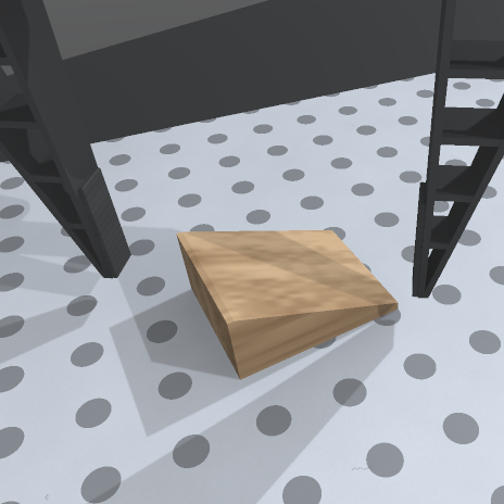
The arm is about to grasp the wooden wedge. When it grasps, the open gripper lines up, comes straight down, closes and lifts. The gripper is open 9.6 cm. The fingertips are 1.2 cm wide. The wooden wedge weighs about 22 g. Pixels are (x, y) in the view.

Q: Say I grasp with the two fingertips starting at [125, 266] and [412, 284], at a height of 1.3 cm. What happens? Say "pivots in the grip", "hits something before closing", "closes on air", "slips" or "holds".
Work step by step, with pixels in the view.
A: Way in: clear.
The fingers overlap it by 1.2 cm from their tips.
They meet a corner or a slope.
That's too steep for friction to hold.
Answer: slips
